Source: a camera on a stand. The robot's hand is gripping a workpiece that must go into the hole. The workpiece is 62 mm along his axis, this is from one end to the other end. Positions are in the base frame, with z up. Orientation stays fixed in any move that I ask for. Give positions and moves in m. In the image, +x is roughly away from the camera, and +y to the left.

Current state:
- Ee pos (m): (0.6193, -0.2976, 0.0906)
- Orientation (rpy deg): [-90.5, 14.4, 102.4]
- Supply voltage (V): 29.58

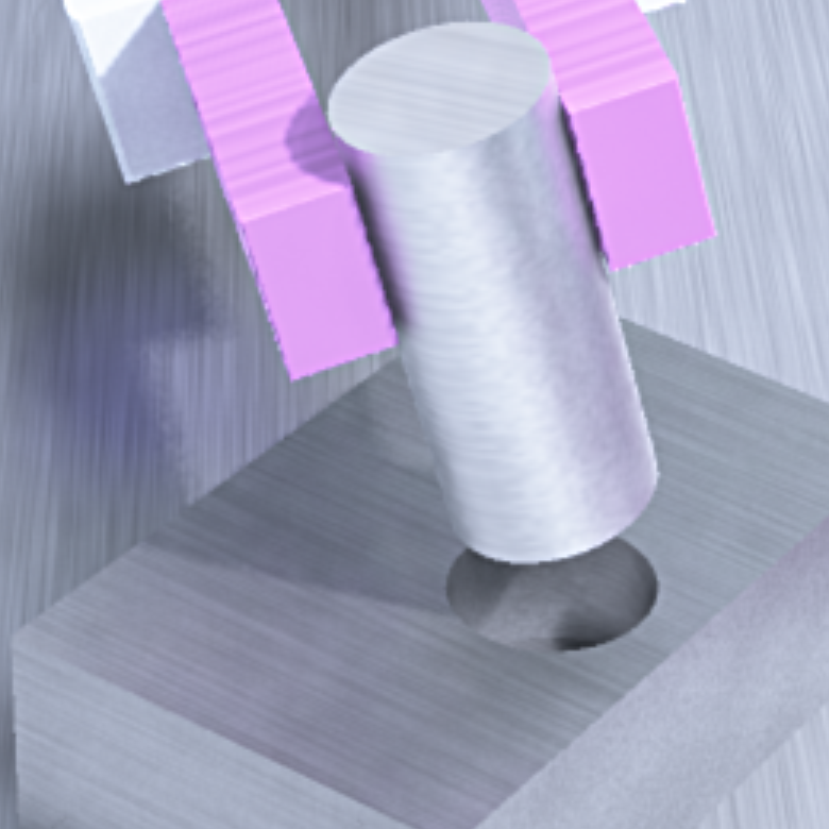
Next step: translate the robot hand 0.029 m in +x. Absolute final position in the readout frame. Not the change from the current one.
(0.6483, -0.2976, 0.0906)

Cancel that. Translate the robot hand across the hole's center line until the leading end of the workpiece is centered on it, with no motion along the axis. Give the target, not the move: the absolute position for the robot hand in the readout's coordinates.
(0.6183, -0.2978, 0.0906)
